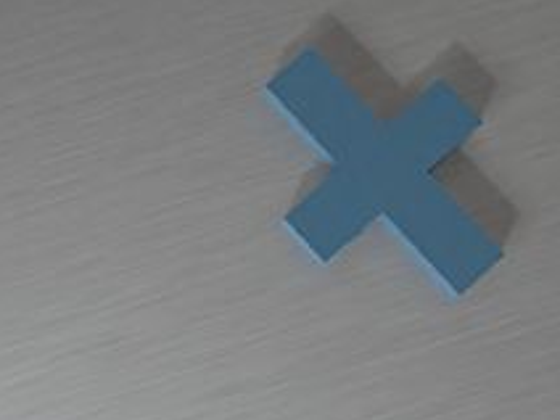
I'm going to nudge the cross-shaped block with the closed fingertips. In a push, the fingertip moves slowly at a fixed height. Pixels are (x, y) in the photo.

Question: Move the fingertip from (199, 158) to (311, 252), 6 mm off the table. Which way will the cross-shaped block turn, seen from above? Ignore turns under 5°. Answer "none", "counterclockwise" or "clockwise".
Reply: counterclockwise
